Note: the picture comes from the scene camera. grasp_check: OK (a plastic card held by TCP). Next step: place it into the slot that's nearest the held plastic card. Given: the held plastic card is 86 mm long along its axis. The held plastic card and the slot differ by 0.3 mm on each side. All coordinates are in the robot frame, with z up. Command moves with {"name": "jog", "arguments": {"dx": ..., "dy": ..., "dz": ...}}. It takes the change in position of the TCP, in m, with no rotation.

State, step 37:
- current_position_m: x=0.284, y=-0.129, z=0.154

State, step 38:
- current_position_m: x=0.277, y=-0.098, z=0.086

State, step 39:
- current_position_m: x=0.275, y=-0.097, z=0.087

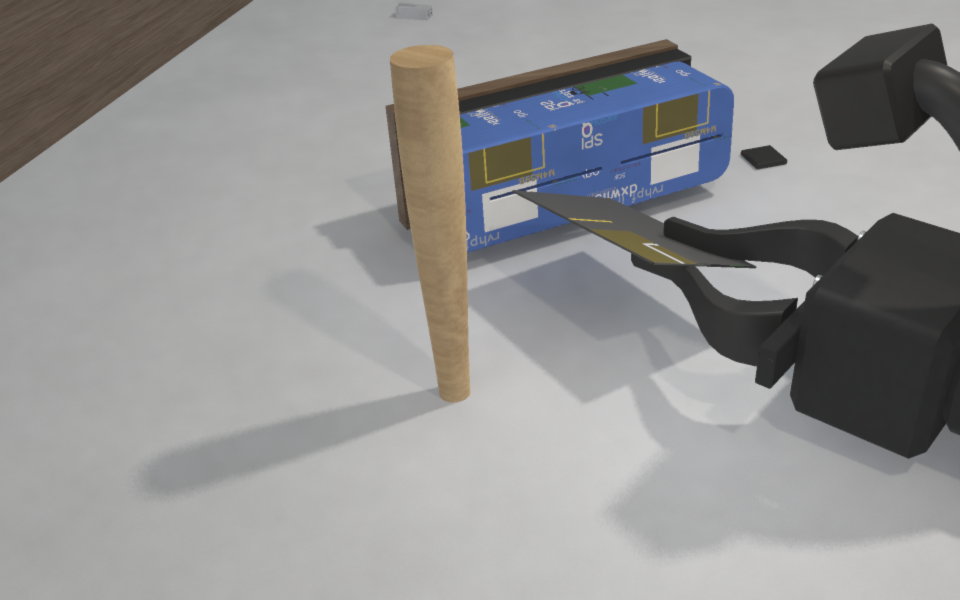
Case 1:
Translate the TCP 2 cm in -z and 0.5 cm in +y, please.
{"name": "jog", "arguments": {"dx": 0.000, "dy": 0.005, "dz": -0.020}}
